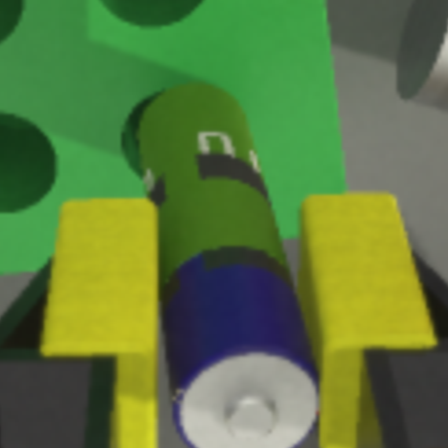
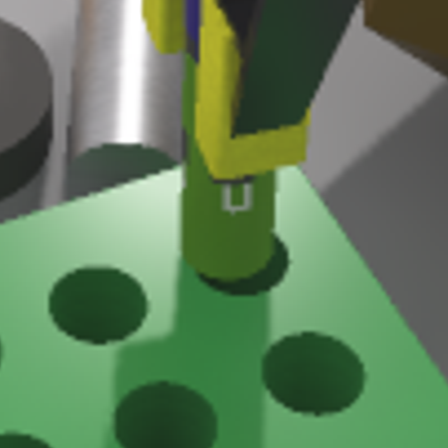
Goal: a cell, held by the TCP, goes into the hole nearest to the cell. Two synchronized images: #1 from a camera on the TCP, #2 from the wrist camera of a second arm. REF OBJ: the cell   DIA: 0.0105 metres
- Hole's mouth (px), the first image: (179, 140)
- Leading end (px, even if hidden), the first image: (193, 131)
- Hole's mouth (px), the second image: (239, 257)
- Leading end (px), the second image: (226, 248)
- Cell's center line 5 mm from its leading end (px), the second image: (227, 216)
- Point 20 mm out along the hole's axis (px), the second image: (251, 134)
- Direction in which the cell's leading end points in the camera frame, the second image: [0.06, 0.76, 0.65]
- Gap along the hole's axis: 0.5 mm
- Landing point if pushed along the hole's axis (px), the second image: (225, 251)
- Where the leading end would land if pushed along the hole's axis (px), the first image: (192, 128)

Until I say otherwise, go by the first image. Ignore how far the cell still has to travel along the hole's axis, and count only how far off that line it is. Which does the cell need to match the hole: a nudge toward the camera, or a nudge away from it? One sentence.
It needs a nudge away from the camera.

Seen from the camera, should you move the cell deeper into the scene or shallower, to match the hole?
Deeper

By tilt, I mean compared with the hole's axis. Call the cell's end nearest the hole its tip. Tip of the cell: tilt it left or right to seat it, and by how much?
Right by 4.2°

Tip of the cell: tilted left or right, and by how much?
Left by 4.2°
